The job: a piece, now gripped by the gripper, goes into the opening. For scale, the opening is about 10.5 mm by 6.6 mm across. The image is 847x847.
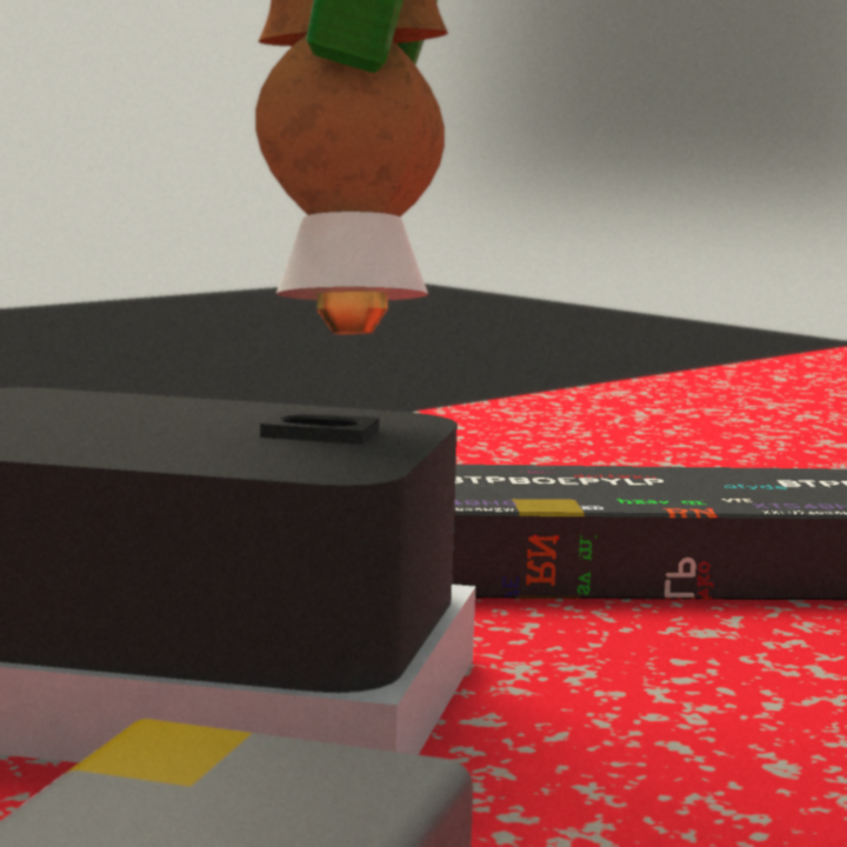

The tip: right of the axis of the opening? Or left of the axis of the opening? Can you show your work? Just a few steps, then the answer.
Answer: Tip at (352, 332), opening at (320, 420)
Gap along the axis ≈ 11.6 mm
Pushed straight in, it lands at (350, 416)
Its miss has a component of 29.6 px right
Scale that way ≈ 7.34 px/mm
Offset = 29.6 / 7.34 = 4.0 mm
Final answer: right
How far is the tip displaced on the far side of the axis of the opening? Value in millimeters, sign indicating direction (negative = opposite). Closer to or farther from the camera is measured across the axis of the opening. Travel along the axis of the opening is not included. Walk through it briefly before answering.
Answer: Tip at (352, 332), opening at (320, 420)
Gap along the axis ≈ 11.6 mm
Pushed straight in, it lands at (350, 416)
Its miss has a component of 4.2 px away from the camera
Scale that way ≈ 1.32 px/mm
Offset = 4.2 / 1.32 = 3.2 mm
Final answer: 3.2
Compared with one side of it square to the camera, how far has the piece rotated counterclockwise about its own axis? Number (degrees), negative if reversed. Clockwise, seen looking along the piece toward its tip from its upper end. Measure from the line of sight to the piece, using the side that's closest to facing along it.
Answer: -15
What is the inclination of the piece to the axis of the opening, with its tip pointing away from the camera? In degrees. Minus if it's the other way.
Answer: -12
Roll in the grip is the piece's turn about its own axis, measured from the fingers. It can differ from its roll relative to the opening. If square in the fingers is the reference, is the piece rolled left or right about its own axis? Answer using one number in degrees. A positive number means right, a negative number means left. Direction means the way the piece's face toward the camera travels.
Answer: -1
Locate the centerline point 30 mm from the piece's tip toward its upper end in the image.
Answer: (352, 113)
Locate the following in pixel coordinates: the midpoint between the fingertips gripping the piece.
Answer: (360, 64)
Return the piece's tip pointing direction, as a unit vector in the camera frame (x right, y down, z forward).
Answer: [0.00, 1.00, -0.03]
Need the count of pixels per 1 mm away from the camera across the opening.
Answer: 1.3
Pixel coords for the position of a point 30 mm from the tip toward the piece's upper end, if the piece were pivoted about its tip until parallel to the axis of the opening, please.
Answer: (357, 109)
